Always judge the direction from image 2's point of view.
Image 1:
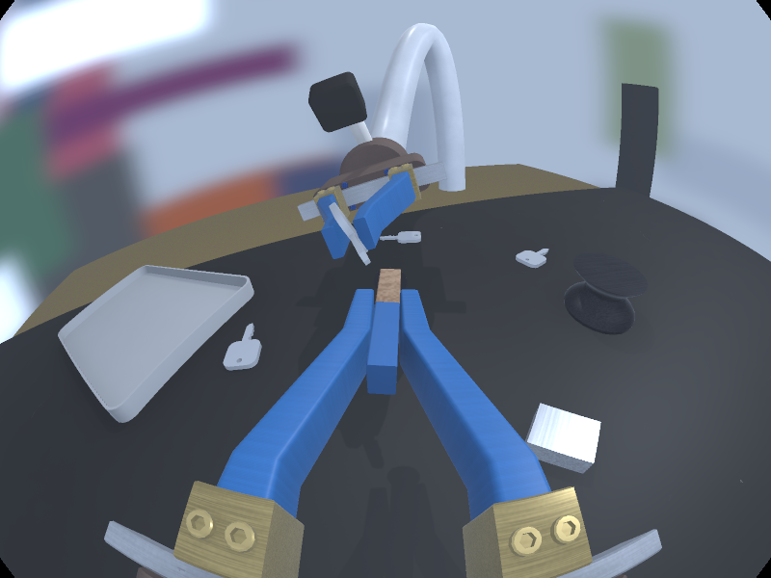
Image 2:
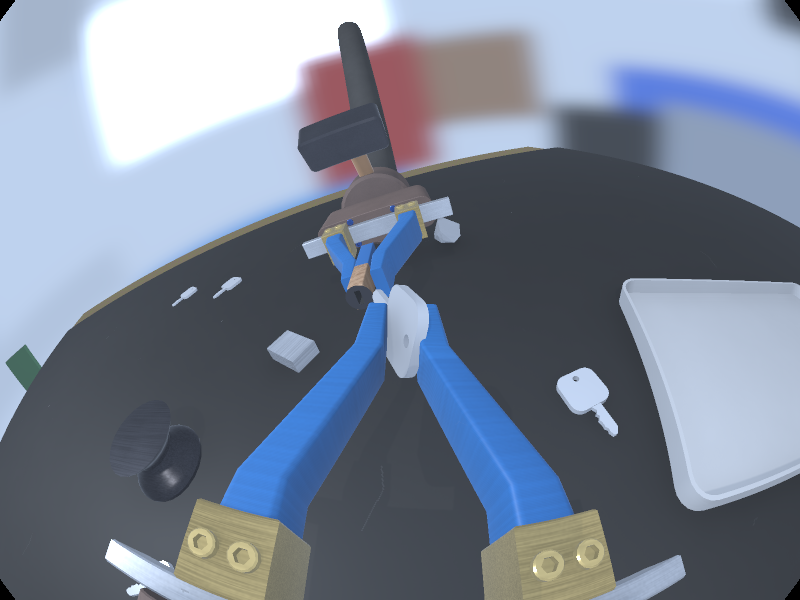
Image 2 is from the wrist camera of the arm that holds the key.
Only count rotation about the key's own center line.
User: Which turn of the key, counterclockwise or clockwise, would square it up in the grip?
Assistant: counterclockwise
